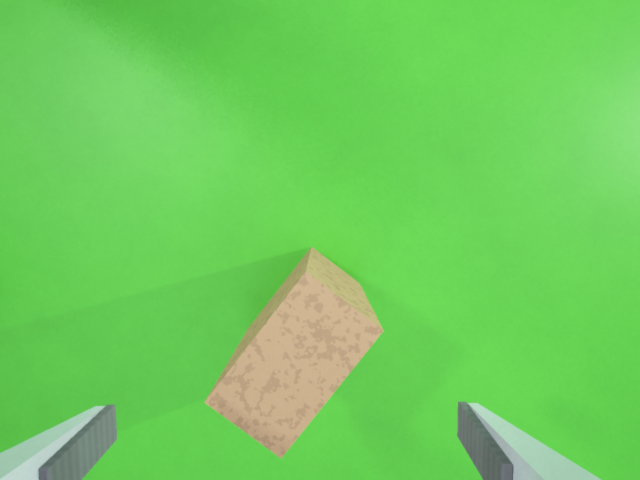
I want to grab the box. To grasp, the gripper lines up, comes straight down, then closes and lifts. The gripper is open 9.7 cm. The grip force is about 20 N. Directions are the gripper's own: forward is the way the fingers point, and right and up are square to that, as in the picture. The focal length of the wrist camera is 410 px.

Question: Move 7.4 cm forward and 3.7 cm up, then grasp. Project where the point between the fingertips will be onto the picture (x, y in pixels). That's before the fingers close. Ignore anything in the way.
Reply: (297, 258)

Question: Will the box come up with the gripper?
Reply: No

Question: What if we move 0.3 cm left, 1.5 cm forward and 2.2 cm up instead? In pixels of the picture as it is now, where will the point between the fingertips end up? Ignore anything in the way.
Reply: (280, 327)

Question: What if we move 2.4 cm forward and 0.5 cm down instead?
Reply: (292, 398)

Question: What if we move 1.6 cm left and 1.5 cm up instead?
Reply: (230, 371)

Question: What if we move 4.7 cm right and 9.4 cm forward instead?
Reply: (393, 324)
